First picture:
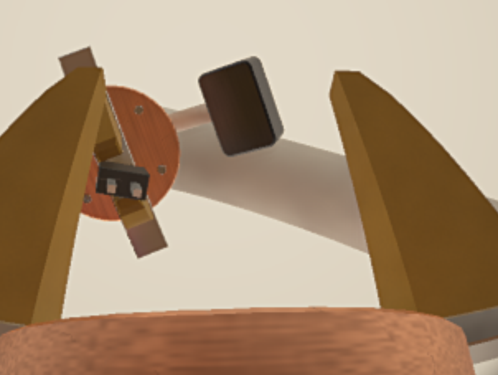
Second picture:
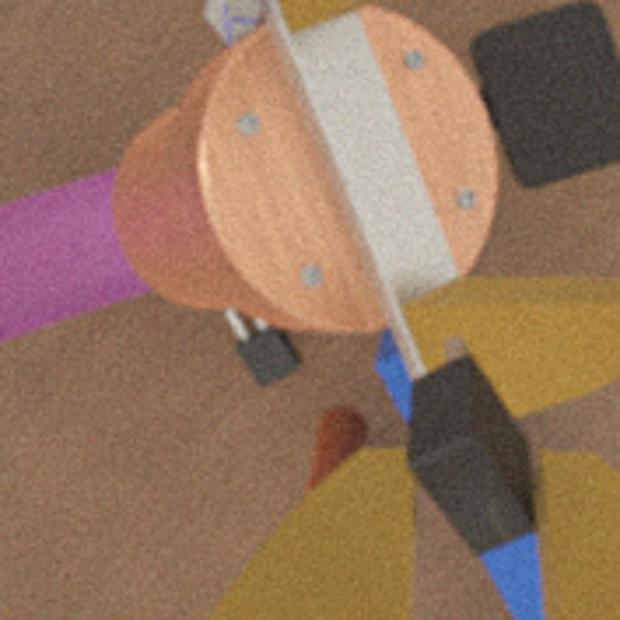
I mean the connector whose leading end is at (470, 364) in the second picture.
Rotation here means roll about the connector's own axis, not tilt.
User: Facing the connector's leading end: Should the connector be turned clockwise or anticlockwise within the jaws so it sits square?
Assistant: anticlockwise
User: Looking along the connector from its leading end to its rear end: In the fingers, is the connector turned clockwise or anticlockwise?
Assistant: clockwise
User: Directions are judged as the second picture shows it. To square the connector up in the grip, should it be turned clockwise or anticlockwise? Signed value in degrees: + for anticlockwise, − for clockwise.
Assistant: -31
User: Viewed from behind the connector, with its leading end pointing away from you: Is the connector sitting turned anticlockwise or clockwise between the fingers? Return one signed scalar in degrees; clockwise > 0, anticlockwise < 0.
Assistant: -31
